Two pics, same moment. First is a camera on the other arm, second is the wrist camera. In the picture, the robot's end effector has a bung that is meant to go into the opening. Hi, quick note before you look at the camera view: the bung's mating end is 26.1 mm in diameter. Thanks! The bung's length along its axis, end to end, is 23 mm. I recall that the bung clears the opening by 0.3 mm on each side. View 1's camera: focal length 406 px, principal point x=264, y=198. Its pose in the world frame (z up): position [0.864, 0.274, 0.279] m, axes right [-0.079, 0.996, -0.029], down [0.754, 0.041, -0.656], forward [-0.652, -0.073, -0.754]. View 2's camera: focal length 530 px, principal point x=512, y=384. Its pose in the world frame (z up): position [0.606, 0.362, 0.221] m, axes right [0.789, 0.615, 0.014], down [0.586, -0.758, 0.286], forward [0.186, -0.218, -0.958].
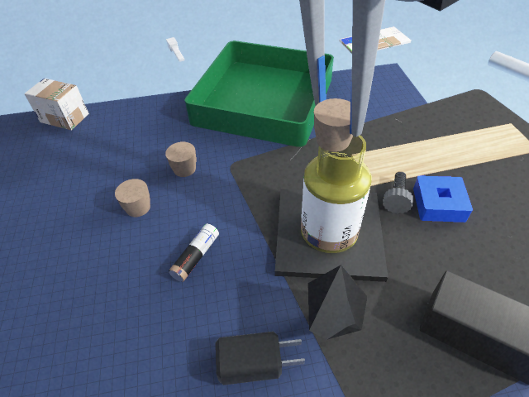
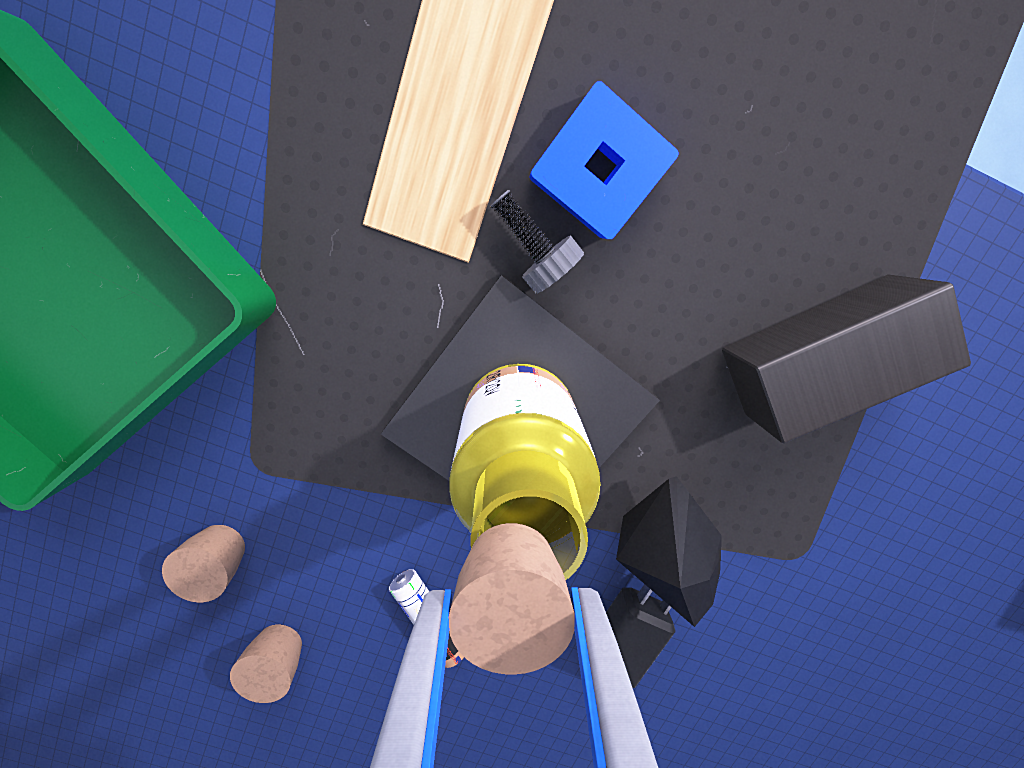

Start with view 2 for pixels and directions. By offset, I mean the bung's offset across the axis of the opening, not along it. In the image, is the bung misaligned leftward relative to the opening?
Yes
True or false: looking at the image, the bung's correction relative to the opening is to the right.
True
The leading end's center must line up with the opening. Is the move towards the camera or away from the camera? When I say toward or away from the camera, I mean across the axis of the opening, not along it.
towards
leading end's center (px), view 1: x=333, y=140
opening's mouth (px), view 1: x=342, y=143
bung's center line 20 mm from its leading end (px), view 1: x=336, y=115
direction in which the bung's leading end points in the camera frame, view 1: [0.04, 0.66, 0.75]
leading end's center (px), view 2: x=510, y=559
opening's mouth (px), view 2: x=529, y=542
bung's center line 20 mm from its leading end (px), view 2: x=511, y=614
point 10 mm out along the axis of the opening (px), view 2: x=531, y=565
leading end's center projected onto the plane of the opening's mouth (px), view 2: x=510, y=556
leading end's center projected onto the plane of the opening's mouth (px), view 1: x=332, y=142
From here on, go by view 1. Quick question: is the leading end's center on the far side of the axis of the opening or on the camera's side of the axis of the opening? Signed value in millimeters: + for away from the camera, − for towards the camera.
+0.3
